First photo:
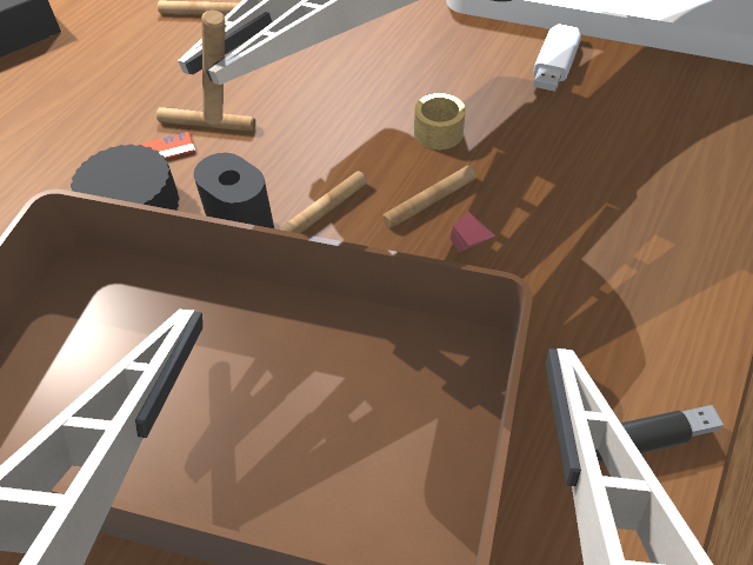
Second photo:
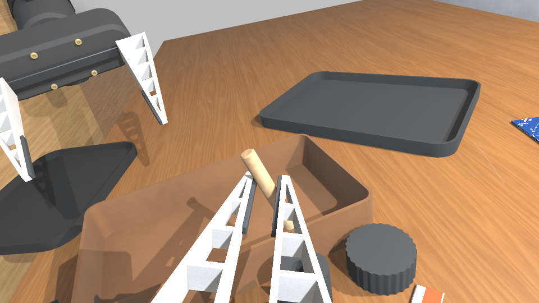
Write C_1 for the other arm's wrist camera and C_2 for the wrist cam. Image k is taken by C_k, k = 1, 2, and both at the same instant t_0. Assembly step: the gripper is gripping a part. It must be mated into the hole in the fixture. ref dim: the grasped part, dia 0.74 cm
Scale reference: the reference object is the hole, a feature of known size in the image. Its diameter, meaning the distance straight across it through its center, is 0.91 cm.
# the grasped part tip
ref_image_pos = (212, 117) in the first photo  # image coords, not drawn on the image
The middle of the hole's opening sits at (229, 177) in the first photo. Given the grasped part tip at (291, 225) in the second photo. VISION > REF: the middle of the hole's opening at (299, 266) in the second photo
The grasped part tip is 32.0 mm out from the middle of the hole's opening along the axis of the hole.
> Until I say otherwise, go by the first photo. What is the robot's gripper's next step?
Tilt the part's top 9° to the left and 14° further from the camera, pivoting on its tip. Then push it straight in.
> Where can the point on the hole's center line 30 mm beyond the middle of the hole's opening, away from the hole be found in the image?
(214, 121)
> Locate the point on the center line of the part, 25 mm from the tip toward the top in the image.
(213, 72)
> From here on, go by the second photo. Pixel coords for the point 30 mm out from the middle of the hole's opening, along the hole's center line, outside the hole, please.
(292, 229)
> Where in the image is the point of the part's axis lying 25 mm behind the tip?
(270, 191)
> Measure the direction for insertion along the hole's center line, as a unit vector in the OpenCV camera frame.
[0.17, 0.84, 0.51]
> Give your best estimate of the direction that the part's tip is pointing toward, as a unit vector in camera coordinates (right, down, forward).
[0.45, 0.77, 0.45]
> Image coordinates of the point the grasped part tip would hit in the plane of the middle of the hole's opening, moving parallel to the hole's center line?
(298, 265)
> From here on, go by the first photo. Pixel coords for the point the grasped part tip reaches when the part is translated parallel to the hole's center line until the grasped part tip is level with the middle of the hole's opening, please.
(228, 178)
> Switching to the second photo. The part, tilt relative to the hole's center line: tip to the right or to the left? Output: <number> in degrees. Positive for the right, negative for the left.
17
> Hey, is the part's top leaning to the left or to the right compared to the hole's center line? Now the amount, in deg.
17° left
